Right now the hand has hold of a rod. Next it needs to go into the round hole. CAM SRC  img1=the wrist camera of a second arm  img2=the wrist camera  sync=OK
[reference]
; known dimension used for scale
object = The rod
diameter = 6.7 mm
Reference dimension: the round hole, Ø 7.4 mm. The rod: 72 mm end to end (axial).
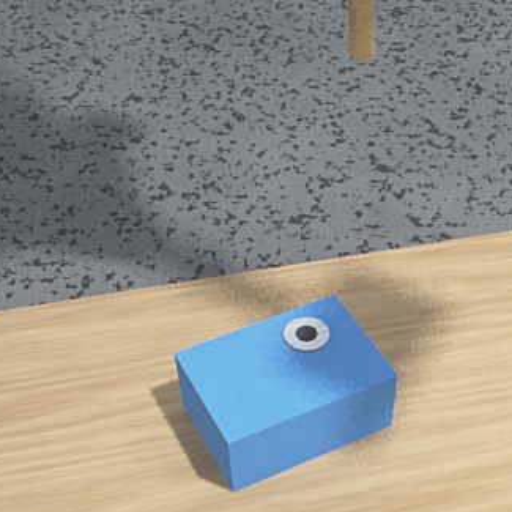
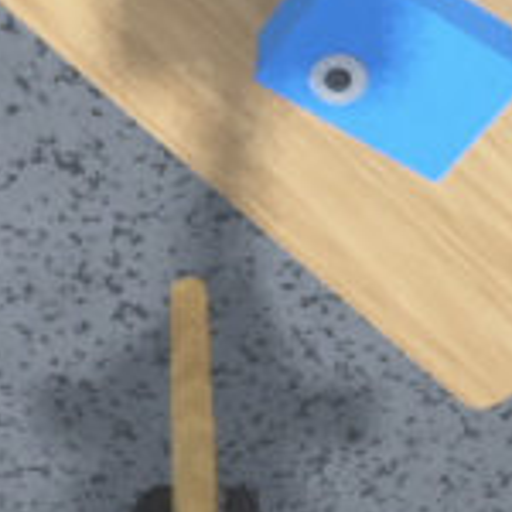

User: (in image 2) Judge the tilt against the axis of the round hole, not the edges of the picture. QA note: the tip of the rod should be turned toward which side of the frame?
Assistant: Right
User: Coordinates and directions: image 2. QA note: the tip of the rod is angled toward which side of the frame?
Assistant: Left
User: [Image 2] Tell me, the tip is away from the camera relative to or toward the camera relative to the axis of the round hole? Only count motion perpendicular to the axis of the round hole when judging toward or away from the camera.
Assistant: away
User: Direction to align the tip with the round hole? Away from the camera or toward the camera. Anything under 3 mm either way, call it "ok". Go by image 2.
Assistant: ok
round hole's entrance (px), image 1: (306, 333)
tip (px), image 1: (361, 56)
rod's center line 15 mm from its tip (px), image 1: (360, 1)
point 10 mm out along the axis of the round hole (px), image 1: (306, 310)
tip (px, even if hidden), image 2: (187, 288)
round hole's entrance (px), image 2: (337, 79)
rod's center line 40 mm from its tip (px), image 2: (193, 469)
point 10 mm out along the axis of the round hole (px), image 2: (339, 100)
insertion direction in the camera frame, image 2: [0.02, -0.48, 0.88]
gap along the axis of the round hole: 7.7 cm
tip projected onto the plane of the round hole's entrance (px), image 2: (219, 80)
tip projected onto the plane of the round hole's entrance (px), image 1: (348, 277)
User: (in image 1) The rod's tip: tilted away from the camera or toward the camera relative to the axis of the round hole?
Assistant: away
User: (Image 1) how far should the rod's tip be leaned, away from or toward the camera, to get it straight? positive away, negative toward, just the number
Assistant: -6°
